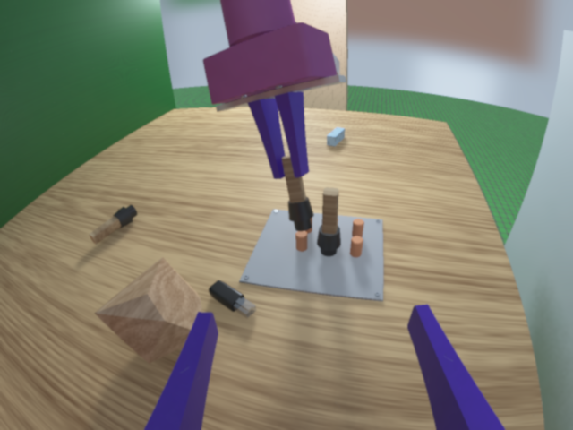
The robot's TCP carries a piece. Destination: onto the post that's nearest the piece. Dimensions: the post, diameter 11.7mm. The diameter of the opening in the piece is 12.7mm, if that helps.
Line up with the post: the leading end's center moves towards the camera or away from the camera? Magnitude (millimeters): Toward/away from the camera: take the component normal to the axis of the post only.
away, 1.4 mm
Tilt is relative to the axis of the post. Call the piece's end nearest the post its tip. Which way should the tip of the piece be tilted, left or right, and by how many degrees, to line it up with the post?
Left, 8.8 degrees
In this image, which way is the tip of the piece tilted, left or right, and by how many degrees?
Right, 8.8 degrees
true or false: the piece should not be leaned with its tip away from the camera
false
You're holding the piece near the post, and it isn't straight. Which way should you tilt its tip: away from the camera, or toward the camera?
away
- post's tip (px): x=301, y=233
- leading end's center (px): x=303, y=228
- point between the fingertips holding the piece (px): x=291, y=176
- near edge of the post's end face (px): x=301, y=237
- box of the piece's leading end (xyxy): [295, 224, 312, 231]
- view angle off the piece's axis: 68.7 degrees
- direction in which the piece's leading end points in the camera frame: [0.20, 0.93, 0.31]
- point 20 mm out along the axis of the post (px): x=300, y=216
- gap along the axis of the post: 8.0 mm
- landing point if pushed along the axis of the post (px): x=303, y=234
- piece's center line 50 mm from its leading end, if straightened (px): x=302, y=181
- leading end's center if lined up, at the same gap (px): x=301, y=227
